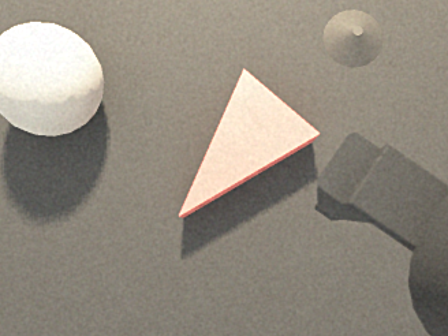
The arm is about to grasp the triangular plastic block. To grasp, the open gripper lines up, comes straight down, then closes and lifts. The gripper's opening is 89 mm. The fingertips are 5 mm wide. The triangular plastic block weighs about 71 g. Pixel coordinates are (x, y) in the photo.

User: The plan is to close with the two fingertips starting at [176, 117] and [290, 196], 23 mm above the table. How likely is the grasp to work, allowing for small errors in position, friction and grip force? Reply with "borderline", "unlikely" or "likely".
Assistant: borderline
